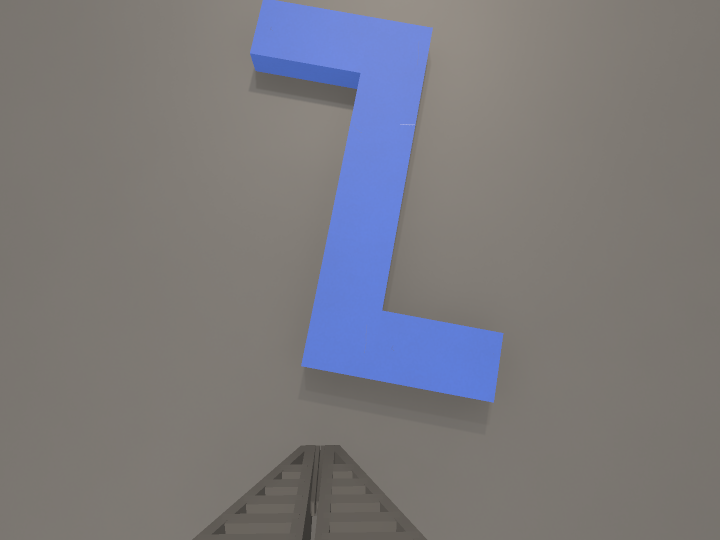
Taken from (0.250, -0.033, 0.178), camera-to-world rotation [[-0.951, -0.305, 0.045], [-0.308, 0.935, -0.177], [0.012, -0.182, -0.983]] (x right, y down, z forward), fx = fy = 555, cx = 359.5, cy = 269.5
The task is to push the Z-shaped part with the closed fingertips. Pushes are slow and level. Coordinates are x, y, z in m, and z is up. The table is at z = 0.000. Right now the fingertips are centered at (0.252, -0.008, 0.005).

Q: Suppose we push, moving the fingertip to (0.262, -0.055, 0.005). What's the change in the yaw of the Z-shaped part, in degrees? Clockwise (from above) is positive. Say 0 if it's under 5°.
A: 0
